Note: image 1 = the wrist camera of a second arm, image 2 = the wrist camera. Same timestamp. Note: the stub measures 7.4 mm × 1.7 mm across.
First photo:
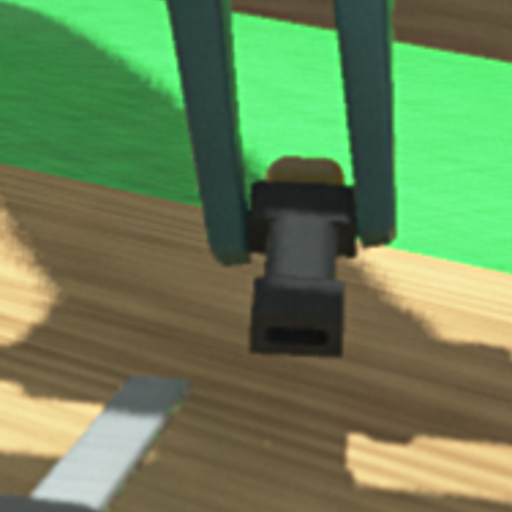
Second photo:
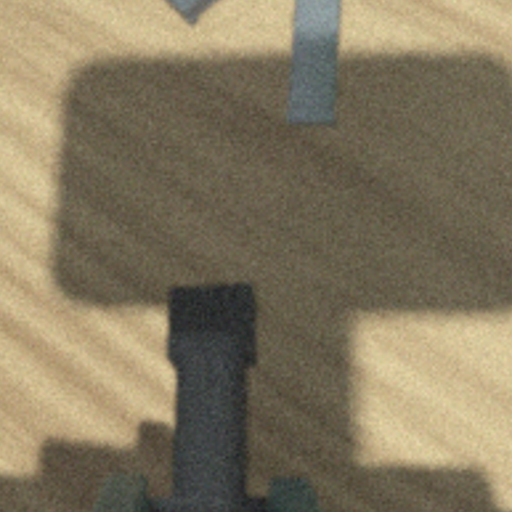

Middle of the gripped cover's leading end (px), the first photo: (296, 336)
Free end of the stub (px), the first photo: (160, 385)
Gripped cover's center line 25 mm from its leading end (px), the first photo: (301, 250)
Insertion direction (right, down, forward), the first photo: [-0.16, 0.32, -0.93]
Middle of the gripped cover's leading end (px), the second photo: (213, 292)
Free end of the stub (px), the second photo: (310, 124)
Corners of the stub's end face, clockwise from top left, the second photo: (285, 121), (335, 122), (336, 127), (286, 126)
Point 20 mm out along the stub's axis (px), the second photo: (301, 258)
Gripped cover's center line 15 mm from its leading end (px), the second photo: (211, 396)
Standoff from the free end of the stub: 25.5 mm
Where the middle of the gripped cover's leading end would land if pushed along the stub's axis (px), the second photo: (231, 122)
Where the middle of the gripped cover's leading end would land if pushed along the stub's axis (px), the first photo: (264, 392)

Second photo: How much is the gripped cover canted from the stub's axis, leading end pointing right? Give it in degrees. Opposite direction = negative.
-4.8

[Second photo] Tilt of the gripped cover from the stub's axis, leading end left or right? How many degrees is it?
4.8° left

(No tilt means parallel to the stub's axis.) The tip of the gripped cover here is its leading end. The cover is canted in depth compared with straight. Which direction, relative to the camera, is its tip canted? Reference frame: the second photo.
Away from the camera

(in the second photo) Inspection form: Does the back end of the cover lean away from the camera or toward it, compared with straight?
The back end leans 13.8° toward the camera.

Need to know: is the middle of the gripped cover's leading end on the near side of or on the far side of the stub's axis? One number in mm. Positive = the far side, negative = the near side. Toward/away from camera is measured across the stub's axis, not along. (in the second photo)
1.6

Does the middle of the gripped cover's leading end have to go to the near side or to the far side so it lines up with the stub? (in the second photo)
Near side

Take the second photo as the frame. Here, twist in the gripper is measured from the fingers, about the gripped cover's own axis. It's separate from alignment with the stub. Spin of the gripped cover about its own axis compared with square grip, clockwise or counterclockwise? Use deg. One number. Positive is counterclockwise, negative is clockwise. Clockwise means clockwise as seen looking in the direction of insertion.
11.0
